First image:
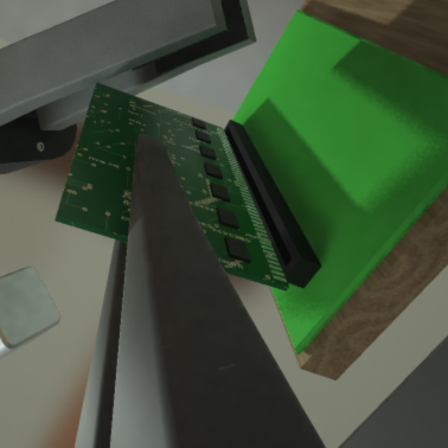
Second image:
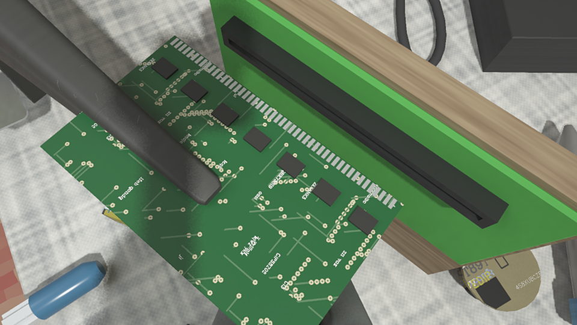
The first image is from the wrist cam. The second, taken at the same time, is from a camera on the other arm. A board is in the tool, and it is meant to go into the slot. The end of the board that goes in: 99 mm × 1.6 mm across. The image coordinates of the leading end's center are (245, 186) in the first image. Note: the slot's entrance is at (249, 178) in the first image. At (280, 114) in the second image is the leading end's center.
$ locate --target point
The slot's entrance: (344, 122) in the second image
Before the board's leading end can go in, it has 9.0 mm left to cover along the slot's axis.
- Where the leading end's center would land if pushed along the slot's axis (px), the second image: (297, 96)
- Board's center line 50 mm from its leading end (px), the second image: (174, 226)
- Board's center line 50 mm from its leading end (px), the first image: (107, 138)
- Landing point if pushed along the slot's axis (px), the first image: (268, 195)
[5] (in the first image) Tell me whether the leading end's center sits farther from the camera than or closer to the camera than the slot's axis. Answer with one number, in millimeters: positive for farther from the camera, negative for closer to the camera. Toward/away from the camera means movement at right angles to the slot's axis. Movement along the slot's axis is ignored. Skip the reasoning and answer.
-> -19.4
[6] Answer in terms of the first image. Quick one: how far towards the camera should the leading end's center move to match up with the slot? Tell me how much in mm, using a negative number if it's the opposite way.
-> -19.4
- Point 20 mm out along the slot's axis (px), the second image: (306, 167)
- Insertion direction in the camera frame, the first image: [0.91, 0.37, 0.20]
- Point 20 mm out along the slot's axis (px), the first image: (204, 159)
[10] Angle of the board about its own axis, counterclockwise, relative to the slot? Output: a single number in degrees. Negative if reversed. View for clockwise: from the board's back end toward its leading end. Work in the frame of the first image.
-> -0.7
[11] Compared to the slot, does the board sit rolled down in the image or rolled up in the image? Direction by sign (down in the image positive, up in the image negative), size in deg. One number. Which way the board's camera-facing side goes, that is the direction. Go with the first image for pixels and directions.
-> +0.7
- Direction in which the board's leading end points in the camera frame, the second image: [0.63, -0.70, 0.34]
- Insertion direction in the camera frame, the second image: [0.63, -0.72, 0.28]
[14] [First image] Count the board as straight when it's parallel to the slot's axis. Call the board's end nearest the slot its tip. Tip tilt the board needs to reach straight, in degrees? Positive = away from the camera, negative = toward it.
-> +1.5°
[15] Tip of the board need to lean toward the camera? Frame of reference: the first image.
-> No
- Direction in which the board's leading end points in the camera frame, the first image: [0.93, 0.31, 0.17]
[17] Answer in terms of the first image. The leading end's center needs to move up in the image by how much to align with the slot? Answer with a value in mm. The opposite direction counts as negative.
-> +3.1
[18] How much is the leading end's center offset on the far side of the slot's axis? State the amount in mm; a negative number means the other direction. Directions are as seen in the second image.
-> +8.7
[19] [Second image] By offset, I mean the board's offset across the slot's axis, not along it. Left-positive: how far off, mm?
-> 17.5 mm
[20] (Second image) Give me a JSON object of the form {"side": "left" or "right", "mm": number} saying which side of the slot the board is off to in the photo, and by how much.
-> {"side": "left", "mm": 17.5}
